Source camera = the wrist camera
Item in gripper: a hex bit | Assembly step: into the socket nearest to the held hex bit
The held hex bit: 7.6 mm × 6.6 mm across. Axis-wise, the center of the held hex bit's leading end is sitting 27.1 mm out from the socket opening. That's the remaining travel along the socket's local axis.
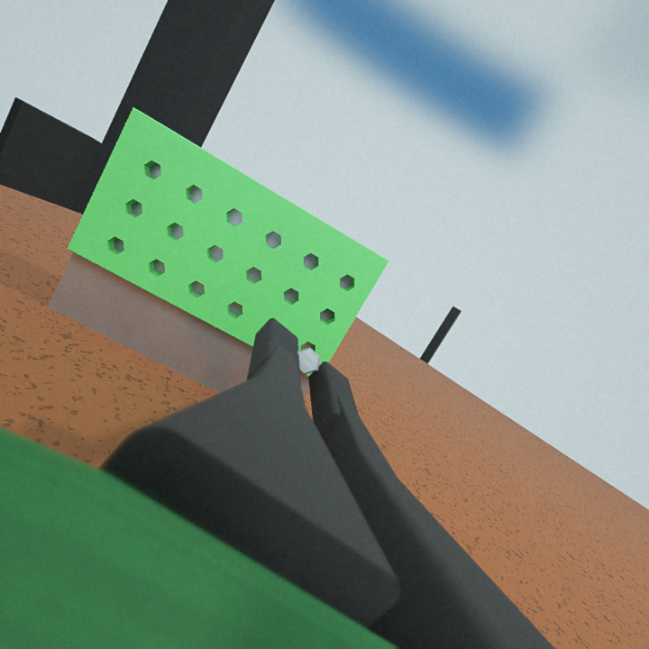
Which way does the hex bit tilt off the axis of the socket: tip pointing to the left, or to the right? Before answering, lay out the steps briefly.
Tip at (313, 360)
50 mm back along its center line: (309, 360)
If it were straight, that would be at (318, 404)
The difference has a component of 7.9 px to the left
At about 3.07 px/mm, that's 7.9 / 3.07 = 2.6 mm
Its tail end leans asin(2.6 / 50) = 3° that way, so its tip points to the right
Final answer: Right
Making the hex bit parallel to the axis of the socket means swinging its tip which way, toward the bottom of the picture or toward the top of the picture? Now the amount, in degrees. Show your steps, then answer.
Tip at (313, 360)
50 mm back along its center line: (309, 360)
If it were straight, that would be at (318, 404)
The difference has a component of 41.4 px toward the top of the picture
At about 2.92 px/mm, that's 41.4 / 2.92 = 14.2 mm
Its tail end leans asin(14.2 / 50) = 16° that way, so its tip points toward the bottom of the picture
Final answer: Up, 16 deg
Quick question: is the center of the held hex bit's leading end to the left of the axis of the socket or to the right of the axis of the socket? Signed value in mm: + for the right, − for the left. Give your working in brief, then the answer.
Tip at (313, 360), socket at (308, 349)
Gap along the axis ≈ 27.1 mm
Pushed straight in, it lands at (311, 344)
Its miss has a component of 3.2 px to the right
Scale that way ≈ 2.01 px/mm
Offset = 3.2 / 2.01 = 1.6 mm
Final answer: 1.6
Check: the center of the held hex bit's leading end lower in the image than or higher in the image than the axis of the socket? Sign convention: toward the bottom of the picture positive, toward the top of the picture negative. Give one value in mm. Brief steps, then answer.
Tip at (313, 360), socket at (308, 349)
Gap along the axis ≈ 27.1 mm
Pushed straight in, it lands at (311, 344)
Its miss has a component of 4.6 px toward the top of the picture
Scale that way ≈ 1.94 px/mm
Offset = 4.6 / 1.94 = 2.4 mm
Final answer: -2.4
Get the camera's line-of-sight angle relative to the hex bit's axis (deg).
1 deg
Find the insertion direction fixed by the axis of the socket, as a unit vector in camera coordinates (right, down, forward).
[-0.07, -0.22, 0.97]
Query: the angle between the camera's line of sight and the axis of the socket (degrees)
15 deg
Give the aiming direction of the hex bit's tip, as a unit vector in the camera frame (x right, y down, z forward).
[-0.02, 0.07, 1.00]
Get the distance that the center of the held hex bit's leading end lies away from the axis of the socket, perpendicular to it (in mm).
2.9 mm
